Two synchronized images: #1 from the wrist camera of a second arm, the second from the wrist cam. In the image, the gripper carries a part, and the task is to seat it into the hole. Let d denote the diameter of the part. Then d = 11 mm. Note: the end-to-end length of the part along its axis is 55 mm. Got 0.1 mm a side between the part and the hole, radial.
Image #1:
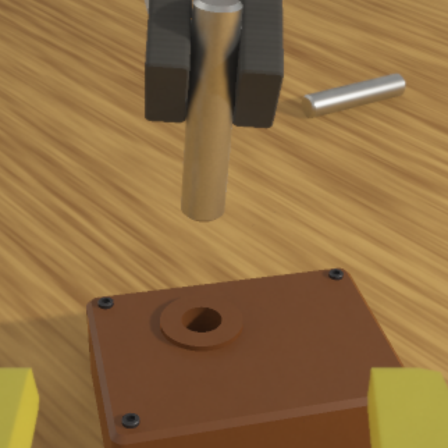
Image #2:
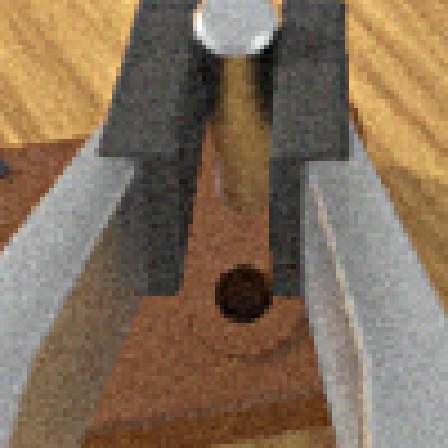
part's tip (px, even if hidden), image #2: [249, 185]
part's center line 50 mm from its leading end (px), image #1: [216, 21]
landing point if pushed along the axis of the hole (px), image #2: [246, 267]
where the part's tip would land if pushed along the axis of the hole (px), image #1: [201, 331]
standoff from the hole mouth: 38 mm
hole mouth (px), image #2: [243, 294]
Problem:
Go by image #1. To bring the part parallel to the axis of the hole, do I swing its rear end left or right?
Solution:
left
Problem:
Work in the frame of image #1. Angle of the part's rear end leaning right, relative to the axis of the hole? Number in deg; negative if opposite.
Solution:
+3
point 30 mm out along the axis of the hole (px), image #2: [246, 234]
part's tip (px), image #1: [202, 212]
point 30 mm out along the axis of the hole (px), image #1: [202, 229]
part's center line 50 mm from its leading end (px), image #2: [236, 35]
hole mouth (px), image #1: [201, 319]
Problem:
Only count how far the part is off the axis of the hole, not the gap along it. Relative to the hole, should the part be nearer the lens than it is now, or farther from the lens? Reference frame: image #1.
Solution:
Farther
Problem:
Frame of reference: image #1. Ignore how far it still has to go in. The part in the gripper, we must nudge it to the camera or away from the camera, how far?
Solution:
Away from the camera, 5 mm.
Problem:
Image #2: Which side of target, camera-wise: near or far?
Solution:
Far.
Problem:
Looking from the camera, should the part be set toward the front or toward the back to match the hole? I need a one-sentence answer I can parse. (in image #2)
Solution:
It should be set toward the front.
